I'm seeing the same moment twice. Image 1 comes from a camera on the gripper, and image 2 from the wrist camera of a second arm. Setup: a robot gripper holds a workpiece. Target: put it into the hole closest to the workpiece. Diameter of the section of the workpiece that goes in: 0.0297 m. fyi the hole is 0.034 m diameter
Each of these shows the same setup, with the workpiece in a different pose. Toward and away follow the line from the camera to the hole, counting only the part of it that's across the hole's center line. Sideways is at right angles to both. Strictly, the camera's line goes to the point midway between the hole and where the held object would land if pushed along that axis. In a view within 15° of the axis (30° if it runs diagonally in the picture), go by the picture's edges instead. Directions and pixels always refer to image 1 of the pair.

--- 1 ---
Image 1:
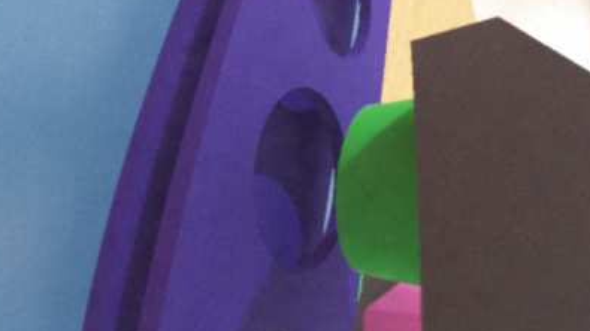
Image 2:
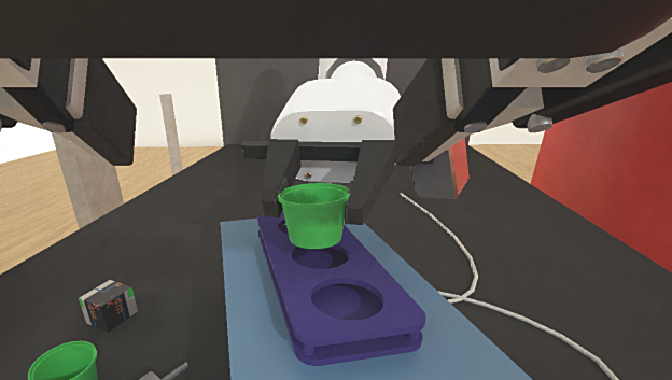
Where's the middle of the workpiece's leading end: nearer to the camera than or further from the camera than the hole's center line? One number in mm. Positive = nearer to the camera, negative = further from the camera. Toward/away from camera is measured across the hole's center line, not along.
-2.4
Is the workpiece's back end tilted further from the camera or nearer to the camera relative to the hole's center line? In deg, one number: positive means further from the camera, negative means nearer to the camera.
2
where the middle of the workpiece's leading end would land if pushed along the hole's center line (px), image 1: (315, 187)

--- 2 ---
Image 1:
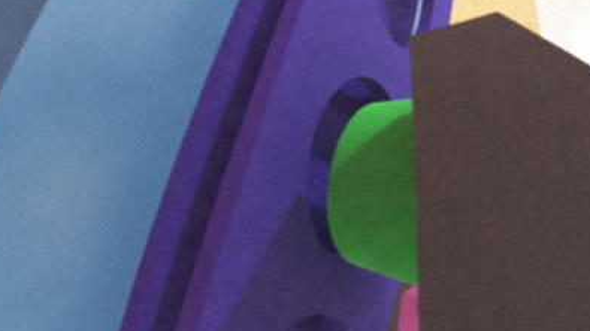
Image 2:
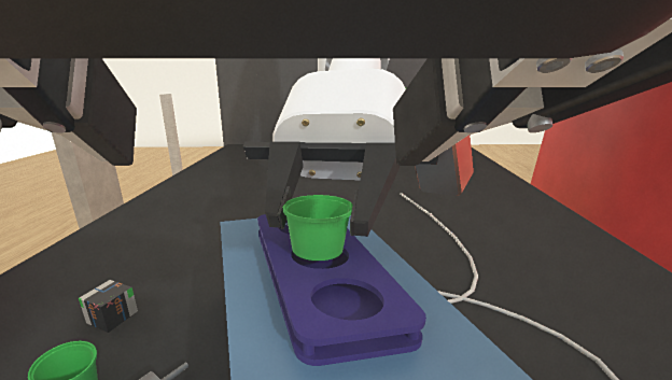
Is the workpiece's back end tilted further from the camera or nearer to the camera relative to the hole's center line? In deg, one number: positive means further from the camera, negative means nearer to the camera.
0
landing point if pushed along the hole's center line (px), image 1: (360, 182)

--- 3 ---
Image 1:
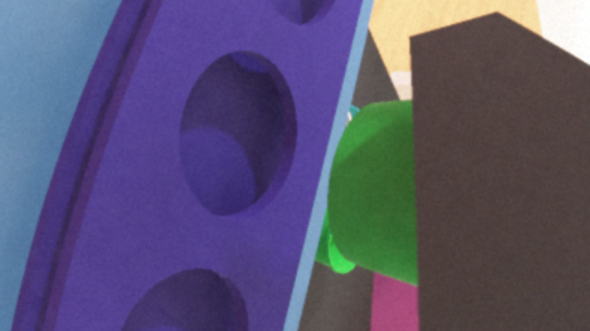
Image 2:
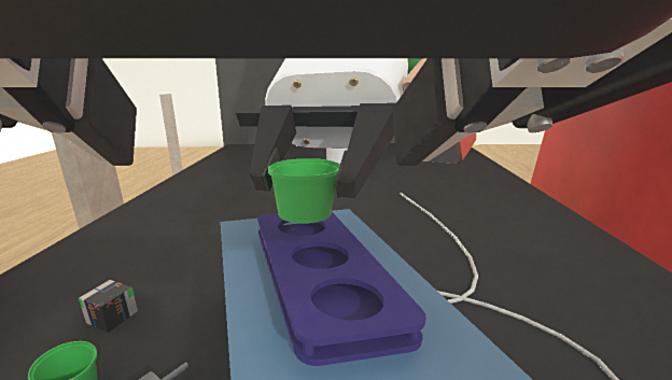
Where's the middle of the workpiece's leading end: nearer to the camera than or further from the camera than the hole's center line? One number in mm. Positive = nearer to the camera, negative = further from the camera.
-7.1
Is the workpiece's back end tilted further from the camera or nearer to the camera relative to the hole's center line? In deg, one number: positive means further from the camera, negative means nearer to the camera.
0
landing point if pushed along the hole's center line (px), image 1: (264, 167)
